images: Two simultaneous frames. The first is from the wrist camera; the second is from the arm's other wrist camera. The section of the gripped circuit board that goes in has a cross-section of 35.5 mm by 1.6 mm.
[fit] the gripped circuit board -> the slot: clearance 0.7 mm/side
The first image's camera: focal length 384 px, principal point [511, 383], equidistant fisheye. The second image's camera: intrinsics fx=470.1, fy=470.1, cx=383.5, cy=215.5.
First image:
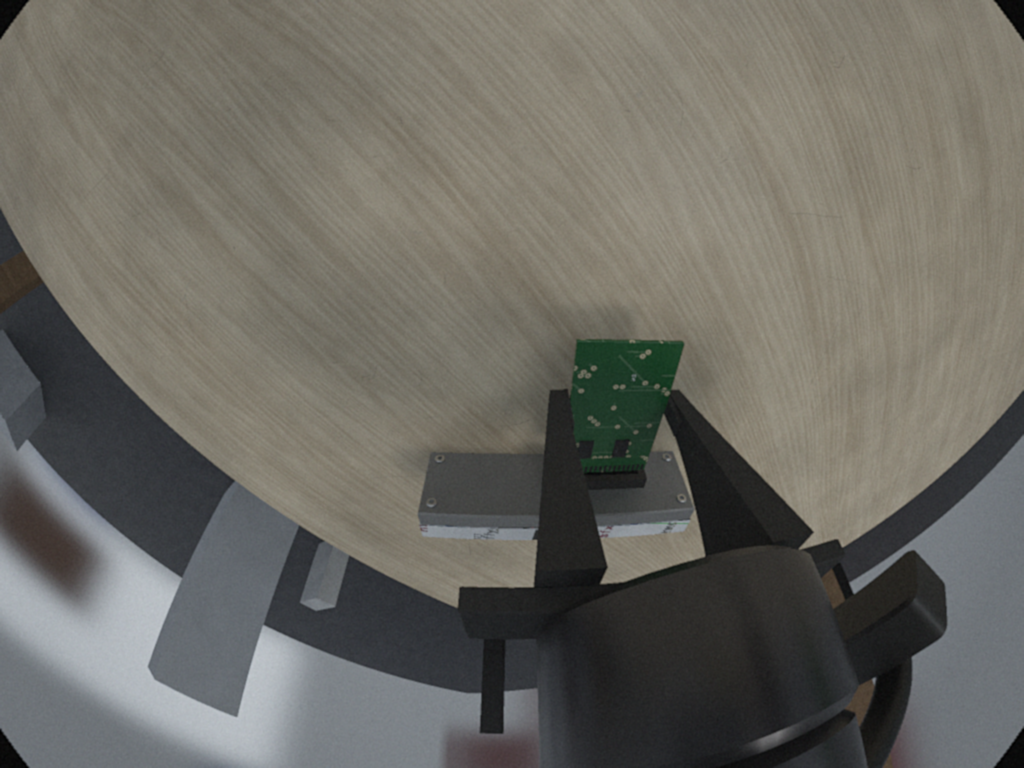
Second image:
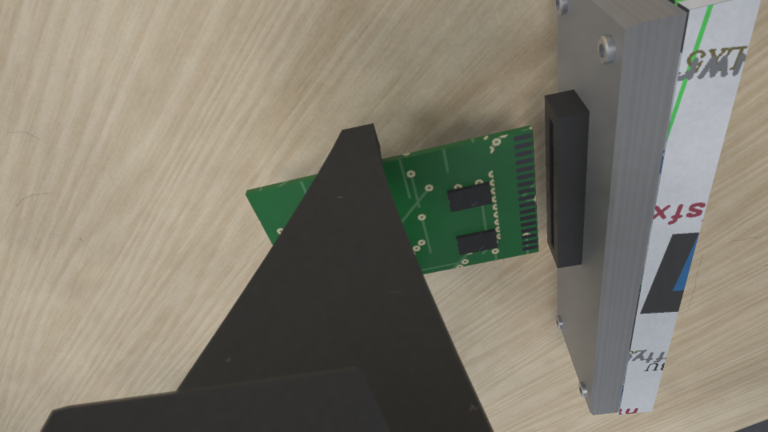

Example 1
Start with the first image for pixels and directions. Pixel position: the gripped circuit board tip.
[603, 470]

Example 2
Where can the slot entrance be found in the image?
[596, 472]

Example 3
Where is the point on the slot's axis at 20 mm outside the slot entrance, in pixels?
[604, 438]

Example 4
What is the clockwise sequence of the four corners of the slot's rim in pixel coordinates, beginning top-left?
[553, 470], [636, 468], [638, 473], [553, 475]

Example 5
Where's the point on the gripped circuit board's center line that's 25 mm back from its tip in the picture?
[614, 427]

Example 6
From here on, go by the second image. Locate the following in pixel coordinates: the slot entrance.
[551, 189]

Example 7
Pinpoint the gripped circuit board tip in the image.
[535, 194]

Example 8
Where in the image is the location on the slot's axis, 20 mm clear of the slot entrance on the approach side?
[465, 205]

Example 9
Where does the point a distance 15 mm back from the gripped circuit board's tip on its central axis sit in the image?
[469, 208]

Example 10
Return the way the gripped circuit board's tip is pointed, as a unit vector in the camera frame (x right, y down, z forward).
[0.97, -0.21, -0.12]

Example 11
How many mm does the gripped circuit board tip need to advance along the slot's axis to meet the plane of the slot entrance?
4.3 mm

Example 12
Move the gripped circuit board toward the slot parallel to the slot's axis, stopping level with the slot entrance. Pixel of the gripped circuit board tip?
[554, 191]

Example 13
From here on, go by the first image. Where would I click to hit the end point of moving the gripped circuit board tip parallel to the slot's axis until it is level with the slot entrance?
[601, 477]

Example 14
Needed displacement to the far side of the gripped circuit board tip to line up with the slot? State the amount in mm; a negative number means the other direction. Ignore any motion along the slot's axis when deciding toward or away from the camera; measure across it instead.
2.0

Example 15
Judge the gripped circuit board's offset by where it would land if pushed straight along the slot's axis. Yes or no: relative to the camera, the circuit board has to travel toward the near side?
No

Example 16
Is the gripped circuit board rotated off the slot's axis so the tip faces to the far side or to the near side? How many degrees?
far side, 2°

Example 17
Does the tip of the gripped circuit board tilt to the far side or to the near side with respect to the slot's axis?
far side
